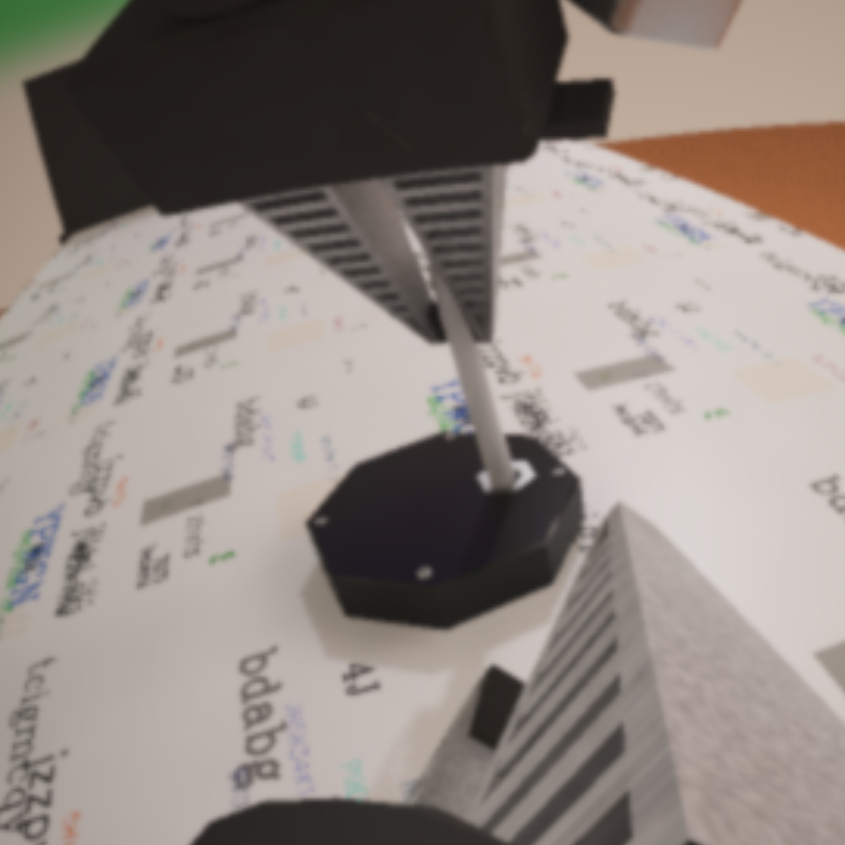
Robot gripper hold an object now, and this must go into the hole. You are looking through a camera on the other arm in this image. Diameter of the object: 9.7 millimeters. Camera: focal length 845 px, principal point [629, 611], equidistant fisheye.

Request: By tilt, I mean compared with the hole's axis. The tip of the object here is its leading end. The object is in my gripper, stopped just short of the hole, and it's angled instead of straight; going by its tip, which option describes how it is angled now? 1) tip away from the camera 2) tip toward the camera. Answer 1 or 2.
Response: 1
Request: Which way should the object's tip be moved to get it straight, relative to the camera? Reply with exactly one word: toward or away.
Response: toward
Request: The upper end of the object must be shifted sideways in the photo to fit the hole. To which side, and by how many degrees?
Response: Right, 5°
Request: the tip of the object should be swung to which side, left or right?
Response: left
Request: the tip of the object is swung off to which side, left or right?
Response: right
